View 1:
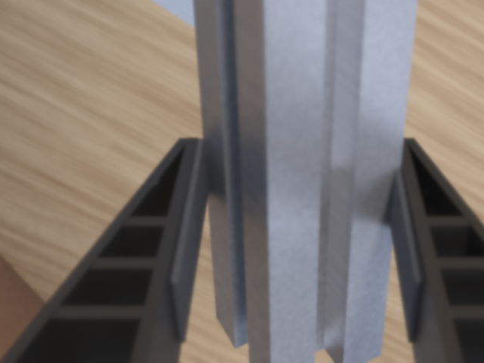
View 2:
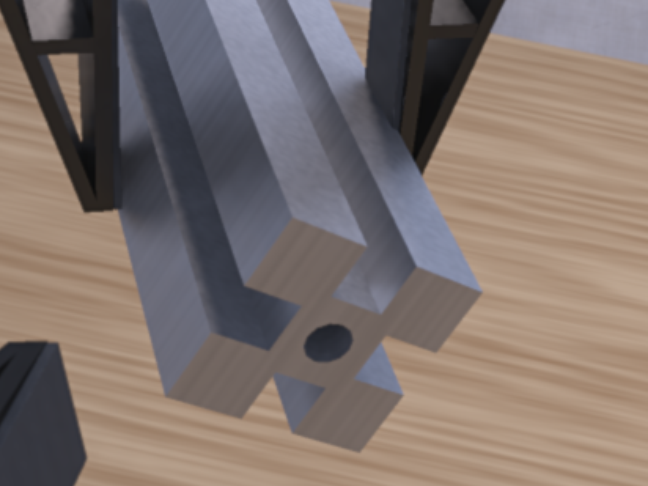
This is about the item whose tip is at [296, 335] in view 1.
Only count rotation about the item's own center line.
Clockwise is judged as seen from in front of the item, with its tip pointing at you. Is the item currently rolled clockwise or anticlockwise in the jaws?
clockwise

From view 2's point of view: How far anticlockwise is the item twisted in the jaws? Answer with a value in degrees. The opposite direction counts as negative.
-29.7

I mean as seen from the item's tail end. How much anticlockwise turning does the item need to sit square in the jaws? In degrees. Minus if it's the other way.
-29.7

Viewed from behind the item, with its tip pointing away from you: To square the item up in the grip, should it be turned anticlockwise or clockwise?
clockwise
